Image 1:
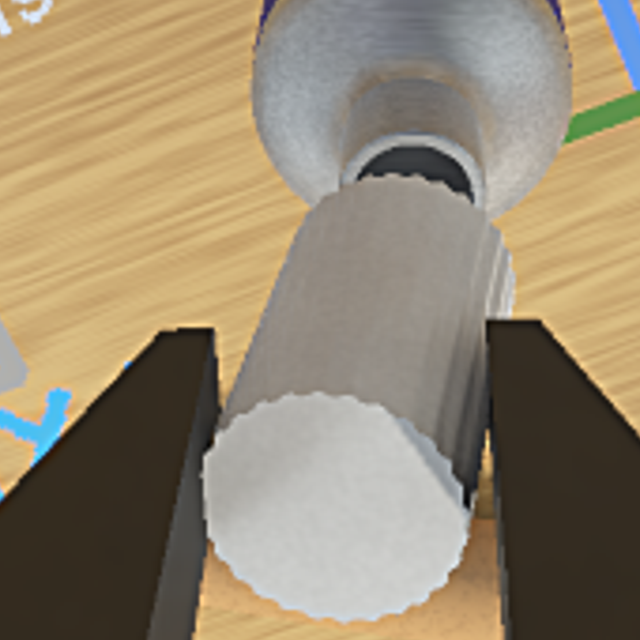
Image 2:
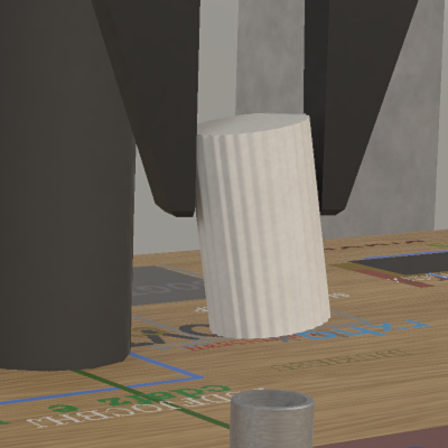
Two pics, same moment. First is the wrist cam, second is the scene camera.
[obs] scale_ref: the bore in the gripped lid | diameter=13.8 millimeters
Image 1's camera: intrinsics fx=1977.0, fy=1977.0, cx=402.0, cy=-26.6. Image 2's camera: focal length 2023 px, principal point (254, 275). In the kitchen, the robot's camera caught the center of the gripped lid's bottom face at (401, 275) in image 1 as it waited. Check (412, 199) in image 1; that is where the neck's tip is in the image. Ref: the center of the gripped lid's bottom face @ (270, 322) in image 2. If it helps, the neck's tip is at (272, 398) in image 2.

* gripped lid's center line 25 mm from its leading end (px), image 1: (344, 467)
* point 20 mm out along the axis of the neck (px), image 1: (413, 323)
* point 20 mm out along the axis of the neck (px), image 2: (277, 265)
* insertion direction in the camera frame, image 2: [-0.03, 0.99, 0.17]
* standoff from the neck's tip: 11.7 mm
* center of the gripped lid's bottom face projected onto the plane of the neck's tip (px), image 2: (267, 399)
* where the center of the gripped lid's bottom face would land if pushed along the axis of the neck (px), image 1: (402, 205)
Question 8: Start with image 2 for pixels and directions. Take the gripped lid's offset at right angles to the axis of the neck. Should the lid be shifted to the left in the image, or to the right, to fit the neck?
It should be shifted to the right.
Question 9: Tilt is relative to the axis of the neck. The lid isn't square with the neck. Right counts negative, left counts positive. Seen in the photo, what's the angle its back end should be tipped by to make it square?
-8°
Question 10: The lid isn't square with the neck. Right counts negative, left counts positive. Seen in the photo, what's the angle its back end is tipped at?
8°
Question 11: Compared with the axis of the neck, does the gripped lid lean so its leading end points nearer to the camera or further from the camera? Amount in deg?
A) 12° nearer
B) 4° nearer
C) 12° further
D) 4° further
D
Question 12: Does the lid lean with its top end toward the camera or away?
toward
